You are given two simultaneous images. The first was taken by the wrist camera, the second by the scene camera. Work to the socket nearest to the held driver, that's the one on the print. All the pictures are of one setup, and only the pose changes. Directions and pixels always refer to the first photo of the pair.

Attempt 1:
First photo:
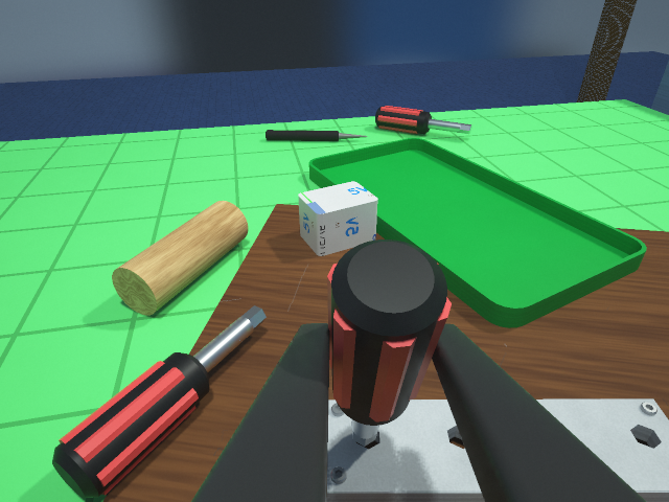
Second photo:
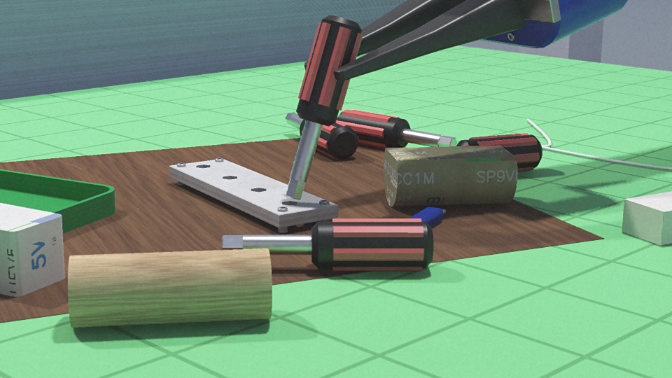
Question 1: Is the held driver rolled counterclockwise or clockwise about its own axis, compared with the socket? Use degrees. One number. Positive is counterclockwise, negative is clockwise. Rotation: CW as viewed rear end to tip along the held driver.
0
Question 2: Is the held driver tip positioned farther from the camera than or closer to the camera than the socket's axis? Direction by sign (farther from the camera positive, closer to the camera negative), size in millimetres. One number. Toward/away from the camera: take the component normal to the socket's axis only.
-0.9
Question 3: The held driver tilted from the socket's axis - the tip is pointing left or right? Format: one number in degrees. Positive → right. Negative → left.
-2
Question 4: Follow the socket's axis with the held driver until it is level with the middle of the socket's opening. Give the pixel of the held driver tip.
[363, 438]
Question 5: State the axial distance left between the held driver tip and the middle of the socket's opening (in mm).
3.2 mm

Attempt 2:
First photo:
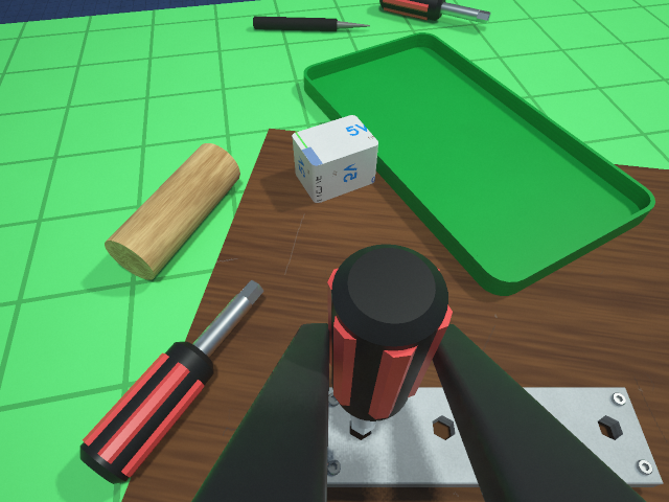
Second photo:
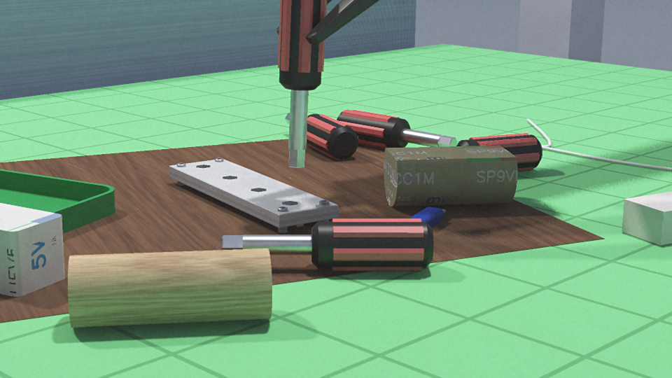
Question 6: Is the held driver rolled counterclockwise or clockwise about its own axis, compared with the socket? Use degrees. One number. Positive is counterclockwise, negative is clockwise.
0
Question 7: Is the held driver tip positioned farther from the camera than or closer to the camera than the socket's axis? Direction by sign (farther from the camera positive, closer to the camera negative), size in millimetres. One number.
-3.8
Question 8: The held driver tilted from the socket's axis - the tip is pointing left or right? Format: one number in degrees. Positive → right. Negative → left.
-1
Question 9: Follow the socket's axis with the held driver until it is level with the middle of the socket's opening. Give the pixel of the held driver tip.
[360, 437]
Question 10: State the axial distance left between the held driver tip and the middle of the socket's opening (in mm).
19.9 mm
